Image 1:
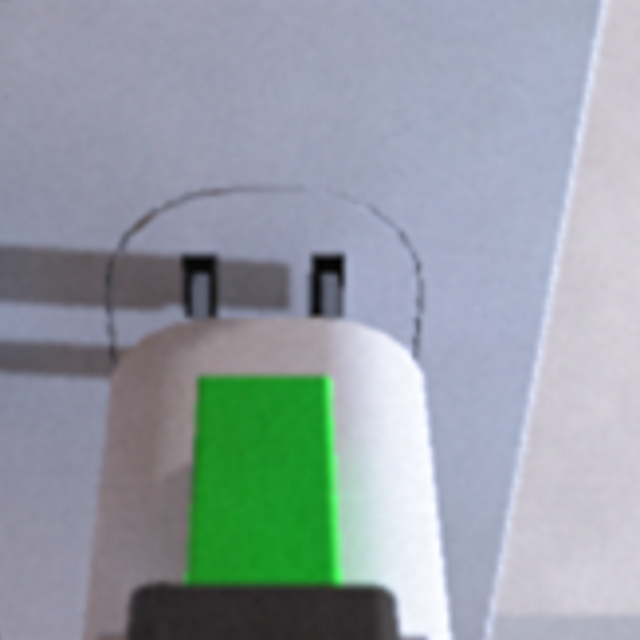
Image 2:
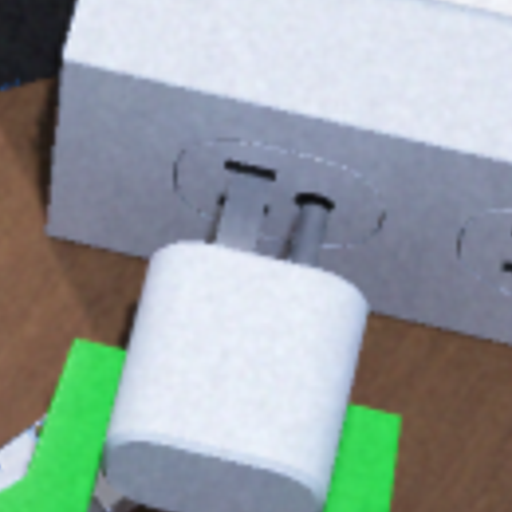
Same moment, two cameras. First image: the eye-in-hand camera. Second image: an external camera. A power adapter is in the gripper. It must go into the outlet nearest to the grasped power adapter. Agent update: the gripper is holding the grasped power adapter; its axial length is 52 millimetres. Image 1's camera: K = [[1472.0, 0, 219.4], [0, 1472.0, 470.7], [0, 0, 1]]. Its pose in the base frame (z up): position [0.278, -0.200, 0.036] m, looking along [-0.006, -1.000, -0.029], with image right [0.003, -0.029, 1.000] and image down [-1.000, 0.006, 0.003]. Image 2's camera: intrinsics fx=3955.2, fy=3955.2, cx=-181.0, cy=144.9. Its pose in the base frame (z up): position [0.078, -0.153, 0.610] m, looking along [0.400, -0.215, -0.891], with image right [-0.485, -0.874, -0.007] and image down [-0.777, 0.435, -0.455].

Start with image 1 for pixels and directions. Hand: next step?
It's lined up and straight, so slide it straight in.
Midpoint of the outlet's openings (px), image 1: [263, 325]
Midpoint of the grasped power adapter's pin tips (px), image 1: [265, 336]
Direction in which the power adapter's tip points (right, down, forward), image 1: [0.02, -0.72, 0.69]
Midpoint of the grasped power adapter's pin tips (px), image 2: [279, 200]
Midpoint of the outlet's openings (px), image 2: [278, 194]
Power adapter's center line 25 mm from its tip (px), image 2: [246, 337]
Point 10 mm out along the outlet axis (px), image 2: [265, 248]
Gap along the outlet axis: 1.1 mm
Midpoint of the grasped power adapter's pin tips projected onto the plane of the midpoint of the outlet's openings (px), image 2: [280, 194]
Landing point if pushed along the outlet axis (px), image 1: [265, 329]
